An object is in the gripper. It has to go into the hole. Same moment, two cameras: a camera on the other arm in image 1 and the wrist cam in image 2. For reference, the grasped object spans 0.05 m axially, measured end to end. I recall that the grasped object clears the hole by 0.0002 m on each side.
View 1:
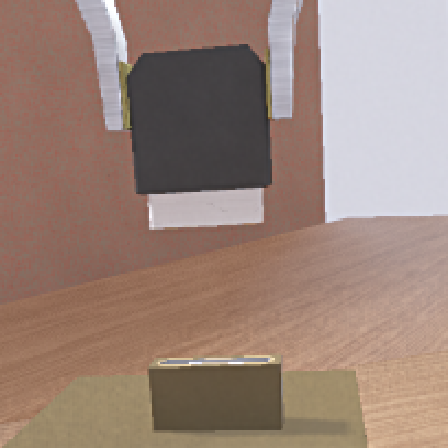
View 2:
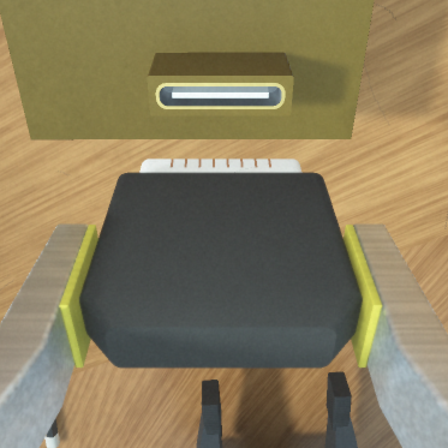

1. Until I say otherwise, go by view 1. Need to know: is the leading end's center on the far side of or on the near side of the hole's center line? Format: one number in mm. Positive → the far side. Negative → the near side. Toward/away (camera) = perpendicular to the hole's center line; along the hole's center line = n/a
-0.1

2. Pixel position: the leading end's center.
(206, 225)

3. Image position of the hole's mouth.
(215, 361)

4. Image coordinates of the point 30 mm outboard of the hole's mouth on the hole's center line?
(209, 264)

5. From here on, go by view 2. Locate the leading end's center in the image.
(220, 169)

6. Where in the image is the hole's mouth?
(220, 96)

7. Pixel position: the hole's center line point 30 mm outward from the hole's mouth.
(220, 144)

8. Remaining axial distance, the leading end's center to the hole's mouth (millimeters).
41.6 mm

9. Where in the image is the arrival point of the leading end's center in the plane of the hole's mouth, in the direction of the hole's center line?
(220, 96)

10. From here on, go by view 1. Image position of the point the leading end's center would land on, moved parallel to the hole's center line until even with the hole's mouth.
(215, 361)

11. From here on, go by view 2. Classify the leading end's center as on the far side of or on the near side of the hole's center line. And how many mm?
far side, 0.1 mm
